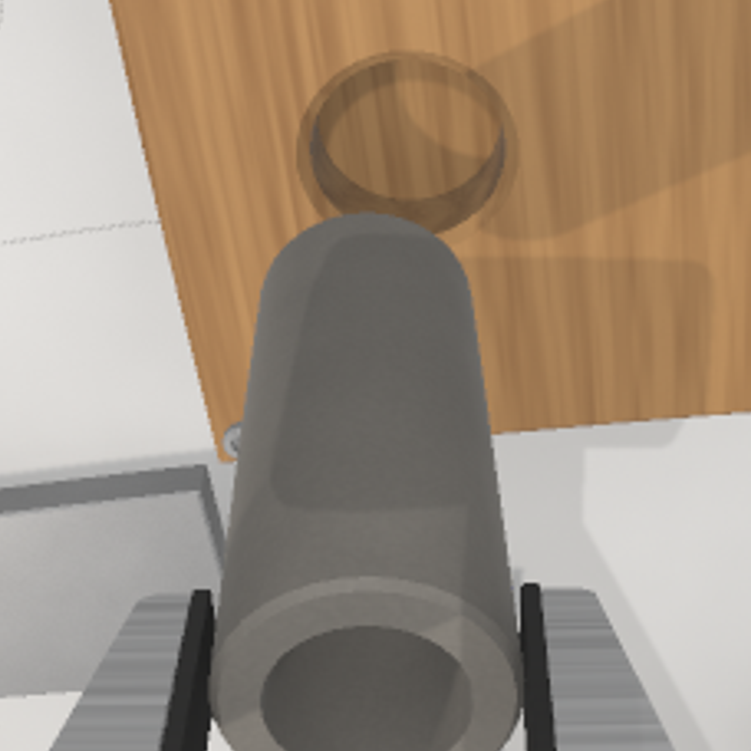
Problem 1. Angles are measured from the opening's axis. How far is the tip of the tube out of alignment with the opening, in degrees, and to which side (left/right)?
2 degrees, left
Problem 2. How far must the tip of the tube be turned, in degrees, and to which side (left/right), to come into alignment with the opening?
2 degrees, right
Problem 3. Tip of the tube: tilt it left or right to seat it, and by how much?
Right by 2°
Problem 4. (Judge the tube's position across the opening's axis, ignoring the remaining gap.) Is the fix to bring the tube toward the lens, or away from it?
Toward the lens, 13.2 mm.
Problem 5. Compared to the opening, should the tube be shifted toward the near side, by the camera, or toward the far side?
Toward the near side, 13.2 mm.
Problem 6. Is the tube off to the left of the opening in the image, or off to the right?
It's off to the left.
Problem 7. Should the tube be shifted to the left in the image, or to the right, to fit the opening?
It should be shifted to the right.
